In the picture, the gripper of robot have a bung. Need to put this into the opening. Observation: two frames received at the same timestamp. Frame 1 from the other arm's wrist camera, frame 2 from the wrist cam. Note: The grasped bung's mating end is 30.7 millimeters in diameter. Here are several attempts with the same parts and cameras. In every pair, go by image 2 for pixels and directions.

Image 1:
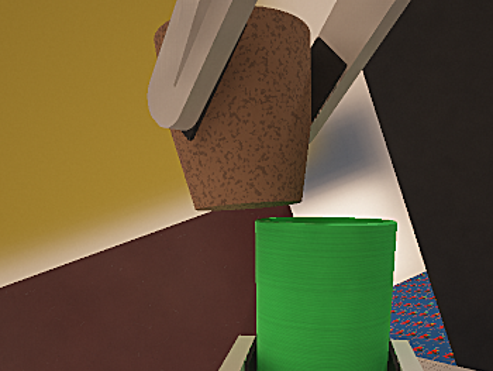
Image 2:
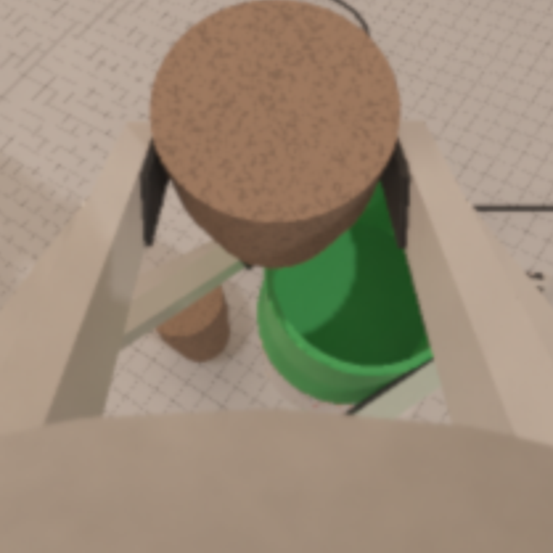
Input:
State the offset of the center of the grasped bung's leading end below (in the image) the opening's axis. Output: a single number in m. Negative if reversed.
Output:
-0.011
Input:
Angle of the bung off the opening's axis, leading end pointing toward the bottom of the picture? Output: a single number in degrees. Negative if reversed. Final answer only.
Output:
6.3
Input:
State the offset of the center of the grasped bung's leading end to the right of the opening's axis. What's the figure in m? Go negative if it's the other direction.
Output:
-0.015
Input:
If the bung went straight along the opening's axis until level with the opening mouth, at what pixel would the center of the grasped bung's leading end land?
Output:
(273,202)
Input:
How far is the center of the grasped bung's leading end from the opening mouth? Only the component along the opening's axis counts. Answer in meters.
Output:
0.003 m

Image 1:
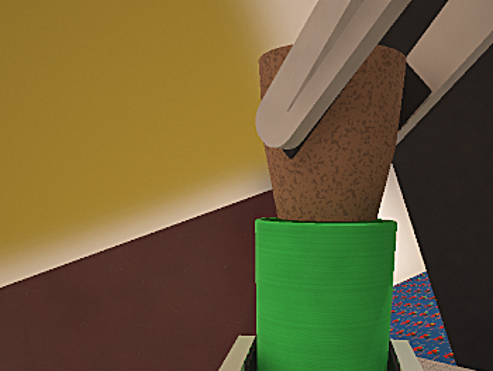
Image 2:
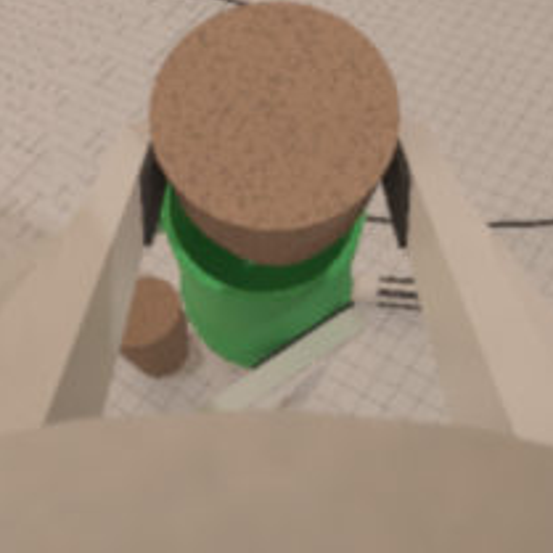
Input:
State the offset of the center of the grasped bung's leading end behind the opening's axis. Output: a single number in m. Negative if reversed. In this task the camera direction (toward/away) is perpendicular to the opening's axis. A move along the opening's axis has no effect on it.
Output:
0.001
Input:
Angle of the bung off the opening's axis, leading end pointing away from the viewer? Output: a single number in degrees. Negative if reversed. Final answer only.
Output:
0.3
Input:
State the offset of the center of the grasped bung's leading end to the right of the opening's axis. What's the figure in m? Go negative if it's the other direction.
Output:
0.002
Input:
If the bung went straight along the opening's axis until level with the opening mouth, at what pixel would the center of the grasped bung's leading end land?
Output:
(274,194)
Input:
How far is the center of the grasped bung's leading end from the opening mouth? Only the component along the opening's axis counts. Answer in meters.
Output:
0.000 m
